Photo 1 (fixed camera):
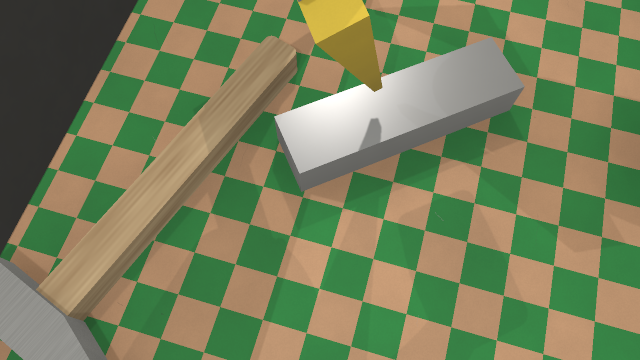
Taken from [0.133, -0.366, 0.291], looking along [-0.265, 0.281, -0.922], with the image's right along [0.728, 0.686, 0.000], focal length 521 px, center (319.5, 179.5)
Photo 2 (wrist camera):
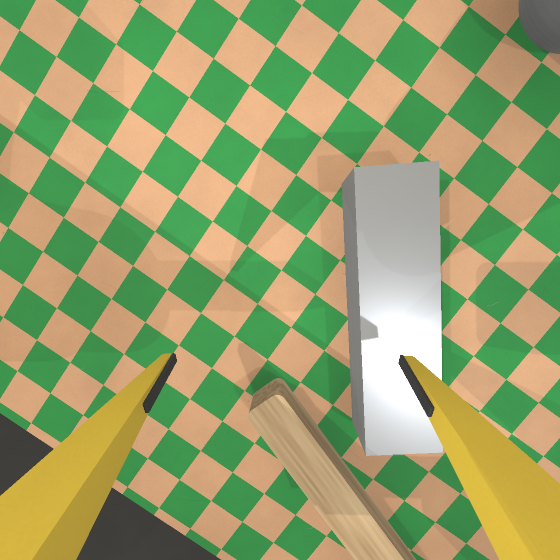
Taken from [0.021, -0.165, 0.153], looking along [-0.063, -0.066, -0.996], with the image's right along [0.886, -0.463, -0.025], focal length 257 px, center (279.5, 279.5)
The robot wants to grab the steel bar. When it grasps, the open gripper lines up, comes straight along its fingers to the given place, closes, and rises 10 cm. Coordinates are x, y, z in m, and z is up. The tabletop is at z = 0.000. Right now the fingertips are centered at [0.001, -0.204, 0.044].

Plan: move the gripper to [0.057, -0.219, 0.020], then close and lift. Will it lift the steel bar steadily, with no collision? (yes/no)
yes

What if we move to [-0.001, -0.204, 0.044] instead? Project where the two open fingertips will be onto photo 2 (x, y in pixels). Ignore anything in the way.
[173, 358] and [395, 360]

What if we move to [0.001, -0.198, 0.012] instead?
[195, 325] and [368, 326]
